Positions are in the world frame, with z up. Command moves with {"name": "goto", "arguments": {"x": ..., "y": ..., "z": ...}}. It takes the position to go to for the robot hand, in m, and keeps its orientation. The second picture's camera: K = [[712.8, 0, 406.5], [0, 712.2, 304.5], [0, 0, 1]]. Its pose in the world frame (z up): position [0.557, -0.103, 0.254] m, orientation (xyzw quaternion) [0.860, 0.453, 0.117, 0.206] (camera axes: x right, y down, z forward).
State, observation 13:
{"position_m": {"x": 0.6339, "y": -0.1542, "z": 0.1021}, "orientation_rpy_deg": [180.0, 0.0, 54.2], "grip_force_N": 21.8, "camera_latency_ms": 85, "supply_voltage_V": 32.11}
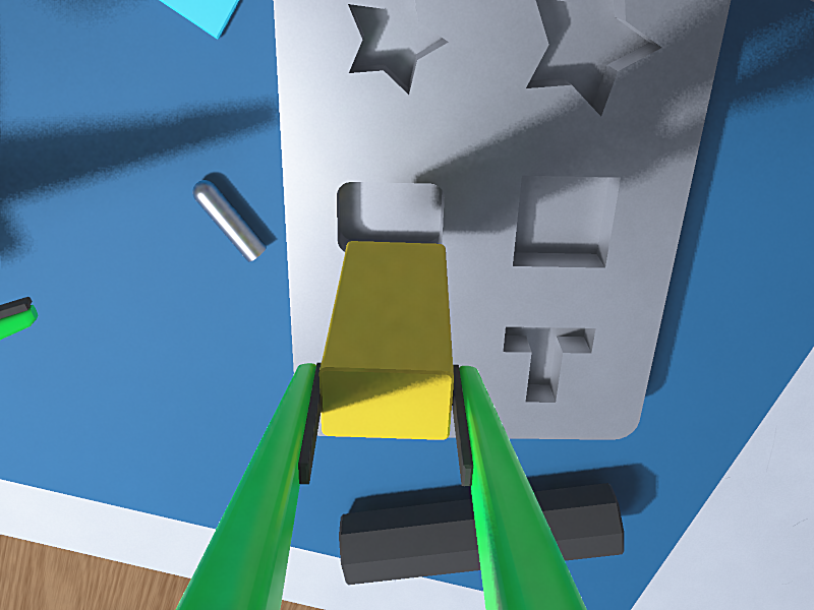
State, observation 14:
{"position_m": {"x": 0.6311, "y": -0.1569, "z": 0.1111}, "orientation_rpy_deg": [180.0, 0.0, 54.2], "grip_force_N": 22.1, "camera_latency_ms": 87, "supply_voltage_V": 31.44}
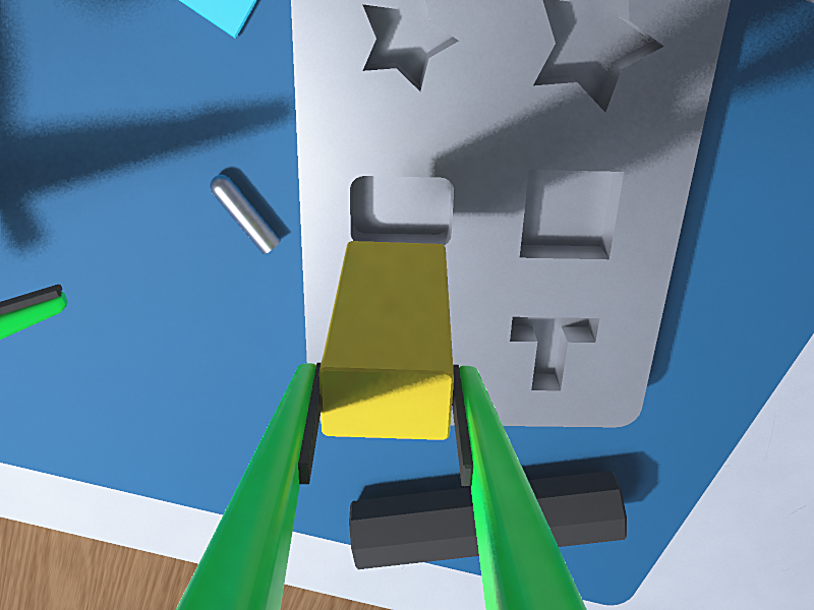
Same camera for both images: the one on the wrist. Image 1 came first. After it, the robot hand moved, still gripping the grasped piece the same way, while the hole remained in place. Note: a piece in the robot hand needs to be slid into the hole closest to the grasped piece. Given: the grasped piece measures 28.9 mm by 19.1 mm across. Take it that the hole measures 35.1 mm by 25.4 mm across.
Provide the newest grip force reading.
22.1 N
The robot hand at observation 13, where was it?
{"x": 0.6339, "y": -0.1542, "z": 0.1021}
